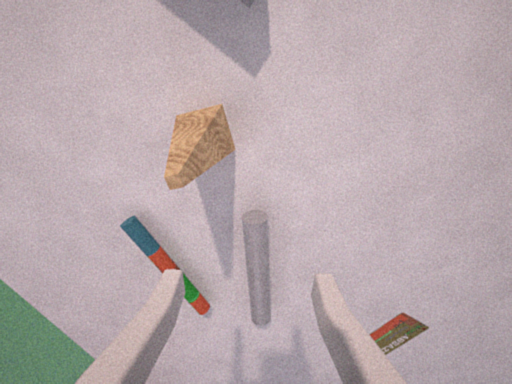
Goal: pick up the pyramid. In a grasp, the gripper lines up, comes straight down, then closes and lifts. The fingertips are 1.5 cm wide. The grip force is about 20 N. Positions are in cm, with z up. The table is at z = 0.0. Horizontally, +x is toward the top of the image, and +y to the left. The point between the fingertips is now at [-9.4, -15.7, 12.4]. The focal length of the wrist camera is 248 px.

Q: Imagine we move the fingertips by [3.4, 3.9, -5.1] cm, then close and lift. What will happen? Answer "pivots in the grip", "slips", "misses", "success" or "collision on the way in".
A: success
